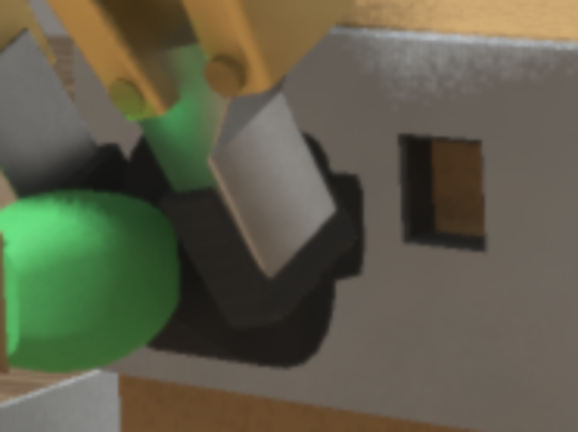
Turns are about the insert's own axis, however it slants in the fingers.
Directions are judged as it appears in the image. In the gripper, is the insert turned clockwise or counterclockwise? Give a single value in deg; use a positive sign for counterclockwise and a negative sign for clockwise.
-11.1
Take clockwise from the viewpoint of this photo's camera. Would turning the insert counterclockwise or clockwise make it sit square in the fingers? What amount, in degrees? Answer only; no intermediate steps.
Counterclockwise, 11.1°
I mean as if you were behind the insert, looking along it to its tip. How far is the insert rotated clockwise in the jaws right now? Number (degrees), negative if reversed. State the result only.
11.1
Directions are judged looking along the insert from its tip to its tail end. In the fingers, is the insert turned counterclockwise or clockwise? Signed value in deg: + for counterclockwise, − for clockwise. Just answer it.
11.1
